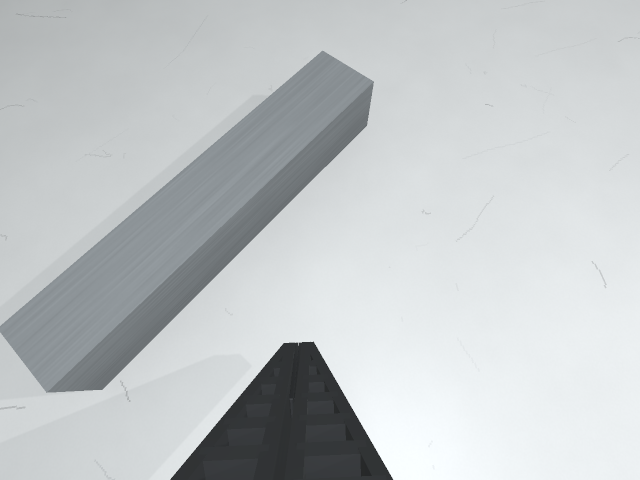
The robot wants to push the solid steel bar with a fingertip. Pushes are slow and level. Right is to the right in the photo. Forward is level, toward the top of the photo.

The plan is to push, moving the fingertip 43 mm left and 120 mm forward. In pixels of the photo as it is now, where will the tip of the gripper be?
(219, 102)

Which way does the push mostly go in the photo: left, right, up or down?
up

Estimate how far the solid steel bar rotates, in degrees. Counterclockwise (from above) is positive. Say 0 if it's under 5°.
31

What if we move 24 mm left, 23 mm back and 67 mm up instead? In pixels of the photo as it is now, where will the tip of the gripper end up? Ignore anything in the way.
(127, 460)

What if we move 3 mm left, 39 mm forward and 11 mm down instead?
(295, 259)

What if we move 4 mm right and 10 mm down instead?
(311, 352)
